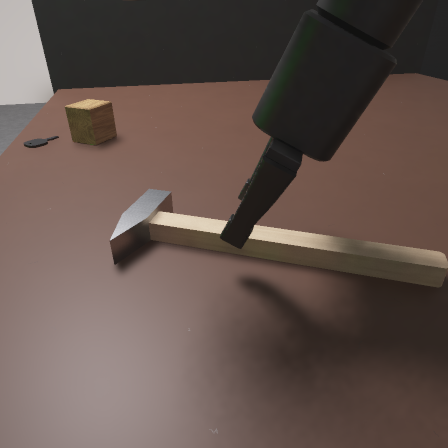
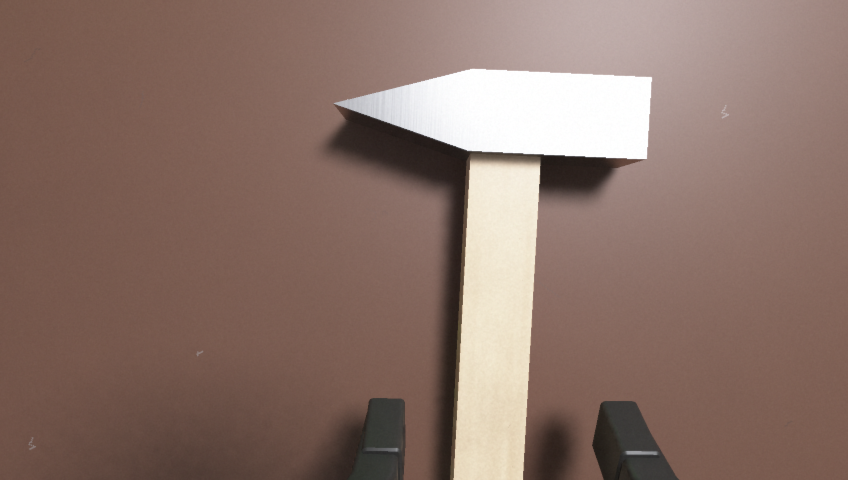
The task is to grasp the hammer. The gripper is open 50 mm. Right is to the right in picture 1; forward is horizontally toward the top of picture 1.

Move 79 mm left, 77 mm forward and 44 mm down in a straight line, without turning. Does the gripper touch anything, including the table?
Yes.
